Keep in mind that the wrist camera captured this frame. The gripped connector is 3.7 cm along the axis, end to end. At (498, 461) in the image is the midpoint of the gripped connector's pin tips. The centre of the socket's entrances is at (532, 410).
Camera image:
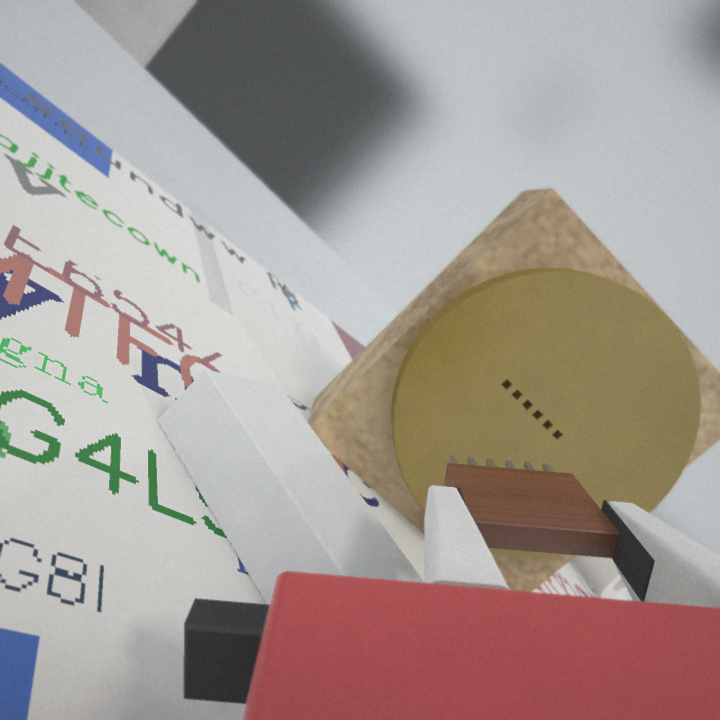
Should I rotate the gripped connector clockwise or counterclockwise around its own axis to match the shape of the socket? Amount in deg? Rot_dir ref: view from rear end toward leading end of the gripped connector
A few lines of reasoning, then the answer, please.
Across its leading end, its midline runs from (448, 457) to (548, 466)
Matched to the socket, that would run from (464, 429) to (531, 493)
So it's rolled about 39° counterclockwise
=> clockwise, 39°

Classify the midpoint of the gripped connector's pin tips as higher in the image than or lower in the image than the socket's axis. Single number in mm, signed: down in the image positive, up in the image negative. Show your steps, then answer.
Leading end at (498, 461), socket at (532, 410)
Gap along the axis ≈ 38.3 mm
Pushed straight in, it lands at (472, 411)
Its miss has a component of 1.4 px down in the image
Scale that way ≈ 2.83 px/mm
Offset = 1.4 / 2.83 = 0.5 mm
=> 0.5

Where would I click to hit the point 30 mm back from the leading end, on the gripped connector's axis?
(530, 521)

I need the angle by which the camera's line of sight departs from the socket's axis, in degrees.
26°

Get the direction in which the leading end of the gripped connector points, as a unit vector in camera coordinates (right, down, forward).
[0.00, -0.26, 0.97]
